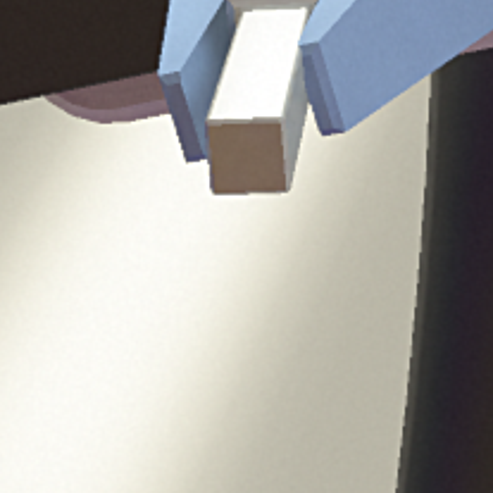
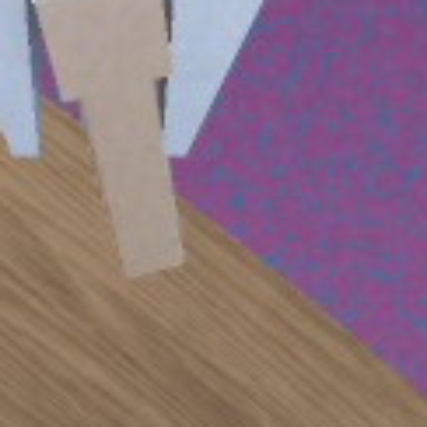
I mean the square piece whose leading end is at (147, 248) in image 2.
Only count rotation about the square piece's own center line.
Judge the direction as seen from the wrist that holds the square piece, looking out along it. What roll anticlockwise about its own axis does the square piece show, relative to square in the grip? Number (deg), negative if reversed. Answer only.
12.4

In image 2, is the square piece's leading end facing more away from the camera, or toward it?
away

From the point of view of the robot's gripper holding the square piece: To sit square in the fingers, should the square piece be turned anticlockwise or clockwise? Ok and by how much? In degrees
12.4° clockwise

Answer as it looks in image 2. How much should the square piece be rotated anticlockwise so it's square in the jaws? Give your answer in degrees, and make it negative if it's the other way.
-12.4
